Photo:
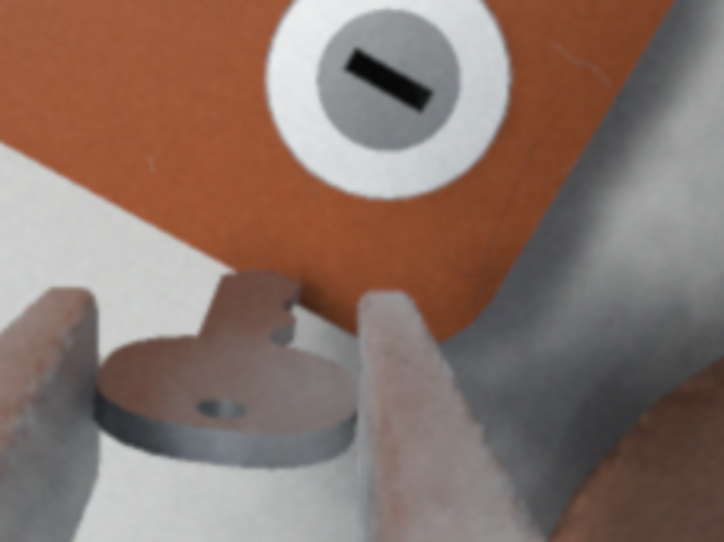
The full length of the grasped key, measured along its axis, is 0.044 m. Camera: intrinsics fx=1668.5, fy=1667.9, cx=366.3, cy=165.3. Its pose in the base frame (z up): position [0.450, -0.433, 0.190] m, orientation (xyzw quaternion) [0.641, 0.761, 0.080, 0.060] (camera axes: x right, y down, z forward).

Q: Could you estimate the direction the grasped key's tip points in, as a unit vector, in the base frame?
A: [-0.02, 0.03, -1.00]

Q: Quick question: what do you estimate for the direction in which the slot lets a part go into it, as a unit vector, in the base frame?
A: [0.00, 0.00, -1.00]

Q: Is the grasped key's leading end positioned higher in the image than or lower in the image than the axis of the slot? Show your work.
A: Tip at (264, 279), slot at (388, 80)
Gap along the axis ≈ 0.2 mm
Pushed straight in, it lands at (264, 278)
Its miss has a component of 197.9 px toward the bottom of the picture
Scale that way ≈ 9.84 px/mm
Offset = 197.9 / 9.84 = 20.1 mm
=> lower

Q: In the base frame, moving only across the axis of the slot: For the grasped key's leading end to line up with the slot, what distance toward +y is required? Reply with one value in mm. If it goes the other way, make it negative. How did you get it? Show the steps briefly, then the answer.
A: Move to the right ≈ 12.4 mm, along [-0.17, 0.99, 0.00]
Move toward the bottom of the picture ≈ -20.1 mm, along [0.99, 0.17, 0.00]
y: 12.4 × 0.99 + -20.1 × 0.17 = 8.9 mm
=> +8.9

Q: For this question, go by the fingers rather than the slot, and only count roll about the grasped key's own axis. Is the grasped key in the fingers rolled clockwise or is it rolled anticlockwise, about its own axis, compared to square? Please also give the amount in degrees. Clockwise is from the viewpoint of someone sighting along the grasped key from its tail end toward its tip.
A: clockwise, 6°

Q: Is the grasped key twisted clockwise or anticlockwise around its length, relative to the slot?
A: anticlockwise
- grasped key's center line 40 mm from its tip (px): (219, 425)
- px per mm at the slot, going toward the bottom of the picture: 10.1
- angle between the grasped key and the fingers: 2°
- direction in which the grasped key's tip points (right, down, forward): [0.03, -0.21, 0.98]
